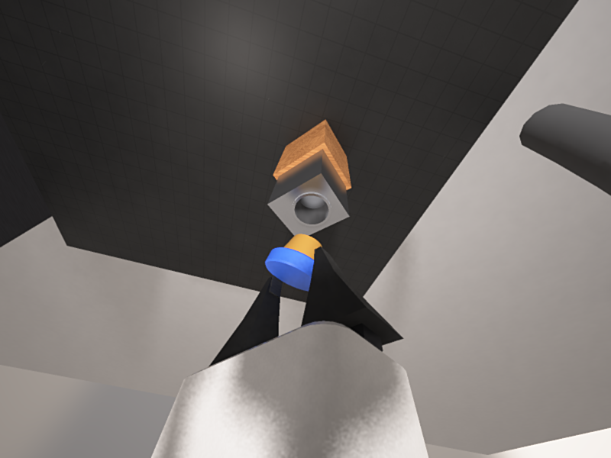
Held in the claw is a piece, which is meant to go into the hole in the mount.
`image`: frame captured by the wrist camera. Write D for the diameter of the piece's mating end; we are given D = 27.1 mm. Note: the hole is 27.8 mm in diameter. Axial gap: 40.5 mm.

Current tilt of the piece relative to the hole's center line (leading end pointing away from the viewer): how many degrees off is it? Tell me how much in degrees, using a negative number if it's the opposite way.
-21
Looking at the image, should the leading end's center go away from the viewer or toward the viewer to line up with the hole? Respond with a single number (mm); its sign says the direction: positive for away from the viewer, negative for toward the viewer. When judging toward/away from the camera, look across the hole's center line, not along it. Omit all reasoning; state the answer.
0
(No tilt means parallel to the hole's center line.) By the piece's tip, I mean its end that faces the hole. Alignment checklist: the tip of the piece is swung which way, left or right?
right
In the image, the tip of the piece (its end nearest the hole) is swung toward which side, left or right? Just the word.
right
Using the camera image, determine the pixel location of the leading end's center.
(307, 243)
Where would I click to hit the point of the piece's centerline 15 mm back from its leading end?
(298, 262)
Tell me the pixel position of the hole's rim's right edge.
(328, 212)
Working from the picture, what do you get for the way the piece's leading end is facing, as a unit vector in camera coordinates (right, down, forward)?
[0.39, -0.78, 0.49]
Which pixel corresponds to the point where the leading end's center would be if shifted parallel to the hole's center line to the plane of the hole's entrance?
(311, 210)
